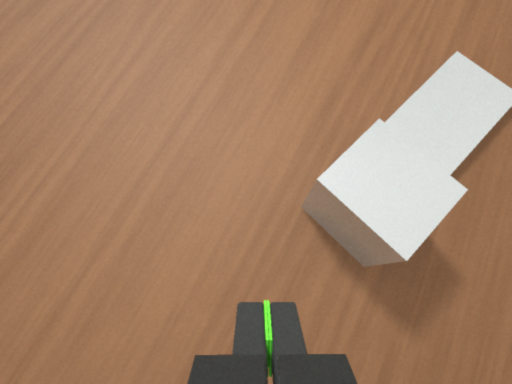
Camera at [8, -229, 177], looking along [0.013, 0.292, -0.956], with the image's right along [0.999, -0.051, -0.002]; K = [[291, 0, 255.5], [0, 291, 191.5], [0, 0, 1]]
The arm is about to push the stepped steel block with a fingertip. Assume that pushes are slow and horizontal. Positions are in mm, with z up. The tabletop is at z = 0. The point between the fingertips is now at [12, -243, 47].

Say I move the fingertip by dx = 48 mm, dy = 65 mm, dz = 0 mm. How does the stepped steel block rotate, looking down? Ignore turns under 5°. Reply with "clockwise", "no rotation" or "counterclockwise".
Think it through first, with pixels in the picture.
The push goes from [266, 316] to [358, 164].
In the picture, it goes mostly up.
The center of mass is at [393, 173]. Projected to the push's height, it's at [419, 153].
The push's line passes left of the center of mass.
Pushing up, left of the center of mass, turns it clockwise.
Answer: clockwise

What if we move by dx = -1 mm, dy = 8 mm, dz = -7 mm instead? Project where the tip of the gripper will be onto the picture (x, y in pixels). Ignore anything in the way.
[262, 294]
